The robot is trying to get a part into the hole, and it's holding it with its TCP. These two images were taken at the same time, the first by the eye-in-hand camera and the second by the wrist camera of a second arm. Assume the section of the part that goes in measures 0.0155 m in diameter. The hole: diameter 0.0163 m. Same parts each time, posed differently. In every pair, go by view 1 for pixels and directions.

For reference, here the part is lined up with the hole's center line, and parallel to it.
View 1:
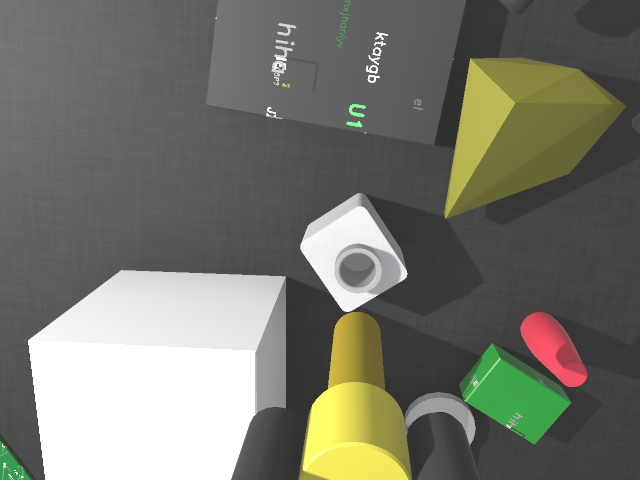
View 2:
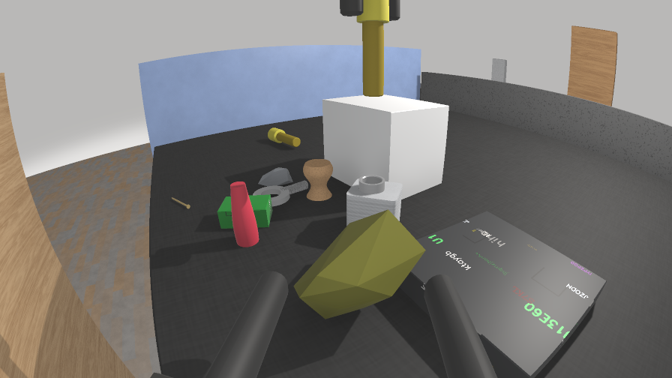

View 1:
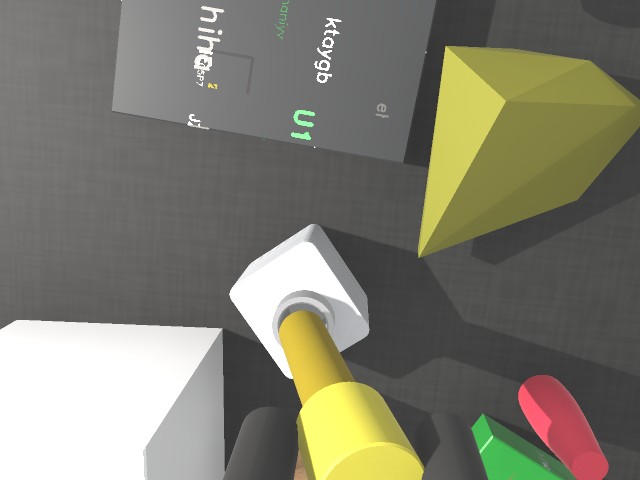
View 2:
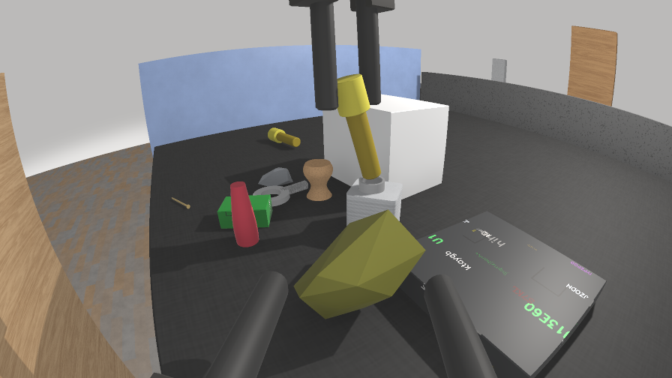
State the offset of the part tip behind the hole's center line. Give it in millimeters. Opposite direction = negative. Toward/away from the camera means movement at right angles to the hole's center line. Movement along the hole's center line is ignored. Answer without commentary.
0.0
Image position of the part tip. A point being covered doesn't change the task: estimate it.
(301, 330)
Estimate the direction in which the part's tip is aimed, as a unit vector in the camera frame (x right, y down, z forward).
[-0.20, -0.27, 0.94]

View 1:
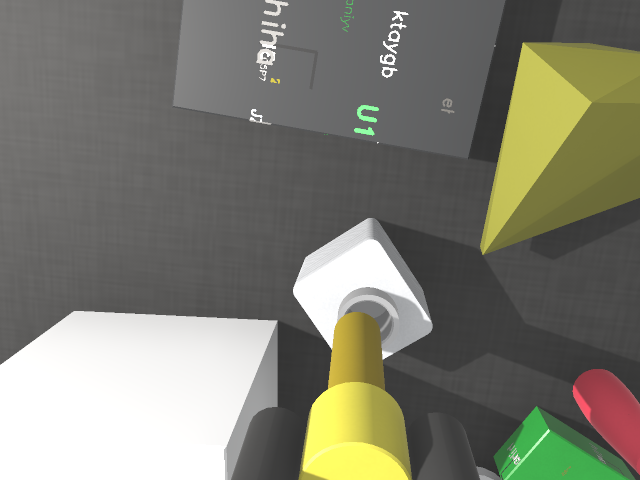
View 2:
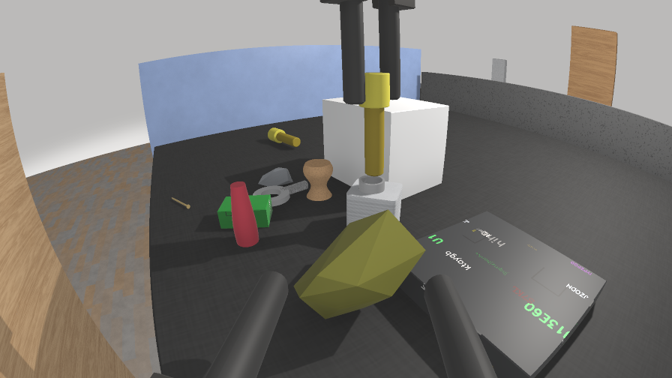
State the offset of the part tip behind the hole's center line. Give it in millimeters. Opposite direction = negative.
1.3
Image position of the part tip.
(357, 332)
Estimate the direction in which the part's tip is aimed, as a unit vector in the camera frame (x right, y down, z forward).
[0.07, -0.26, 0.96]

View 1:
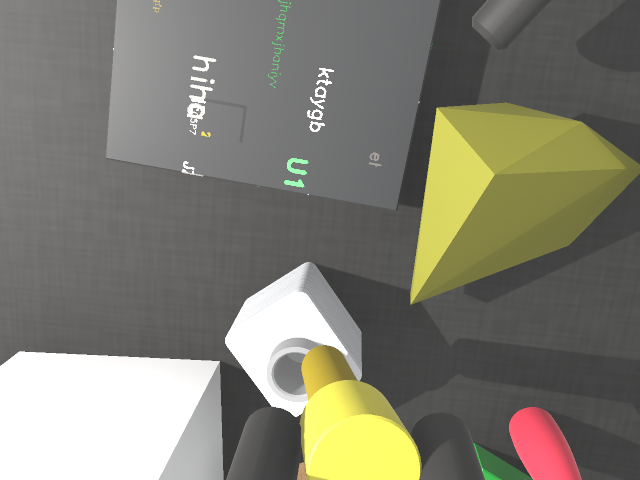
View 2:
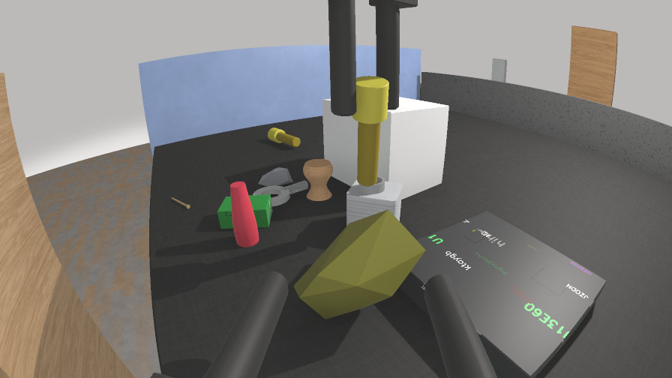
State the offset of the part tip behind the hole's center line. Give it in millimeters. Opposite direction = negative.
-6.6
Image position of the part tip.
(324, 367)
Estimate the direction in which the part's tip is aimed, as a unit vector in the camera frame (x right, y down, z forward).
[-0.09, -0.05, 0.99]

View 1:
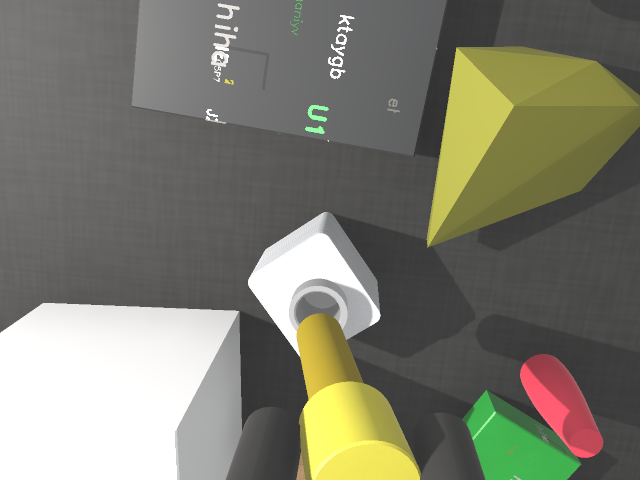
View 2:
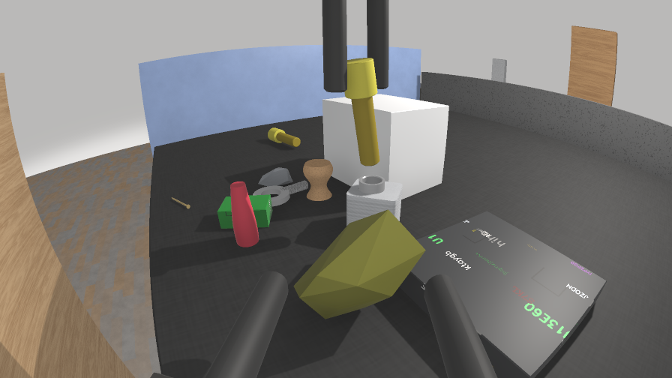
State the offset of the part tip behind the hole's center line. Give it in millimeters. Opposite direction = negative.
0.7
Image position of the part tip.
(319, 333)
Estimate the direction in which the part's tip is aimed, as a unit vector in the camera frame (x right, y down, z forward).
[-0.11, -0.25, 0.96]
